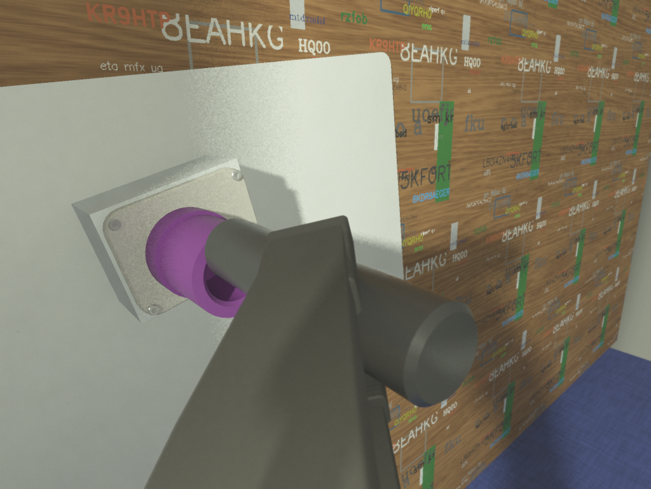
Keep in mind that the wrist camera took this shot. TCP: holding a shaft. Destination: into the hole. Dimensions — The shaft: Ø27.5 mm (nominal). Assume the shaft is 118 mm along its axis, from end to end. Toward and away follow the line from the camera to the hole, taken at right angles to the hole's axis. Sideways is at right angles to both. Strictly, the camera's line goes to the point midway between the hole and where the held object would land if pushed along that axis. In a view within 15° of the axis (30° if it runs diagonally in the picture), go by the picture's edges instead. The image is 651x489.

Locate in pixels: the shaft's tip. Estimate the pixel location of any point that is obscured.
[232, 247]
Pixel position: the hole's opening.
[236, 273]
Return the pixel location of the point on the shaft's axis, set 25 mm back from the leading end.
[259, 261]
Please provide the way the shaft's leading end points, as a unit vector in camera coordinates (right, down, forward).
[-0.61, -0.22, 0.76]
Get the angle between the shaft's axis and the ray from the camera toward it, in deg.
29
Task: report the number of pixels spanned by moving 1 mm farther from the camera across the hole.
1.8
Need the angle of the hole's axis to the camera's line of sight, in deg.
33
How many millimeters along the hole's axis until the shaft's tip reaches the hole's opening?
4 mm
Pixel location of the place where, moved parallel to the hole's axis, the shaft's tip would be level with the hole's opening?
[228, 246]
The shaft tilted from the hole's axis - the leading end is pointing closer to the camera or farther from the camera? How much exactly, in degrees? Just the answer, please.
2° farther
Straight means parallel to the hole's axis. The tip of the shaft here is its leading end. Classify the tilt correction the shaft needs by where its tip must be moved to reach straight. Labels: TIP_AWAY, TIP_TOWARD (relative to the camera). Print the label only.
TIP_TOWARD
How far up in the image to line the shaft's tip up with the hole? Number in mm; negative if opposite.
-10
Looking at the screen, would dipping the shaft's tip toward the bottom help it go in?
Yes
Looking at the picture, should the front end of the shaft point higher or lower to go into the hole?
lower
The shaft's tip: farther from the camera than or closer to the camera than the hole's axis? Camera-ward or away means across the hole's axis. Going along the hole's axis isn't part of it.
Closer
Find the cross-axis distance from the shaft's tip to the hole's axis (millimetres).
14
